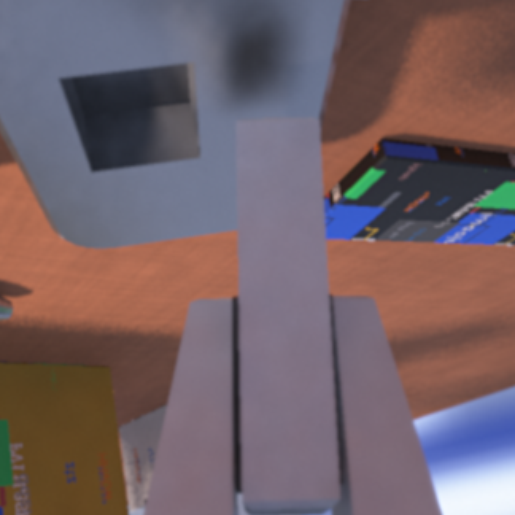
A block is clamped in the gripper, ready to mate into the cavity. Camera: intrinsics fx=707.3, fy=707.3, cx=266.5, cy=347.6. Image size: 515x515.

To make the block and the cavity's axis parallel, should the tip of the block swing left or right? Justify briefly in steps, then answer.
Tip at [275, 149]
50 mm back along its center line: [287, 476]
If it were straight, that would be at [344, 470]
The difference has a component of 57.3 px left
At about 7.39 px/mm, that's 57.3 / 7.39 = 7.8 mm
Its rear end leans asin(7.8 / 50) = 9° that way, so its tip points right
Answer: Left

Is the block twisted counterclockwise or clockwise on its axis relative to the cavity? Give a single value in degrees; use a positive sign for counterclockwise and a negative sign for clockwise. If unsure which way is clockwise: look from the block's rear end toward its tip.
+3

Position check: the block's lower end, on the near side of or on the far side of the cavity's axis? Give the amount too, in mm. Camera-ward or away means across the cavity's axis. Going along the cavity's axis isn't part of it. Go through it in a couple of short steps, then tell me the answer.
Tip at [275, 149], cavity at [137, 122]
Gap along the axis ≈ 7.5 mm
Pushed straight in, it lands at [267, 107]
Its miss has a component of 7.3 px to the far side
Scale that way ≈ 3.82 px/mm
Offset = 7.3 / 3.82 = 1.9 mm
Answer: 1.9 mm to the far side

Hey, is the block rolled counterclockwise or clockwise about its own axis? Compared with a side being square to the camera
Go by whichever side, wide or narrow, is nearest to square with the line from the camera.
Clockwise
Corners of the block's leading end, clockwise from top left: [242, 119], [312, 117], [305, 175], [244, 176]
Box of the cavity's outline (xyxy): [58, 62, 200, 172]
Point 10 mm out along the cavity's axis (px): [146, 180]
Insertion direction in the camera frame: [-0.18, -0.95, 0.27]
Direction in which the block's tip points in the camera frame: [-0.03, -0.96, 0.28]
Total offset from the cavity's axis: 20.3 mm
